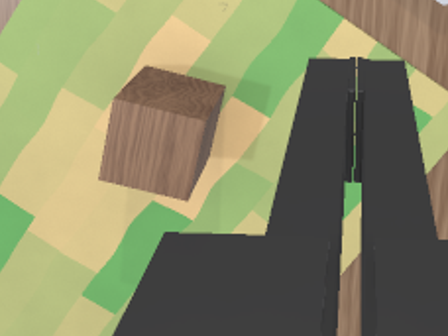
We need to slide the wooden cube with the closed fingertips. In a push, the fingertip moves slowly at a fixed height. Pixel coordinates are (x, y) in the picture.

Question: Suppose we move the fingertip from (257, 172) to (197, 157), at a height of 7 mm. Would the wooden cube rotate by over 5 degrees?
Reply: Yes.
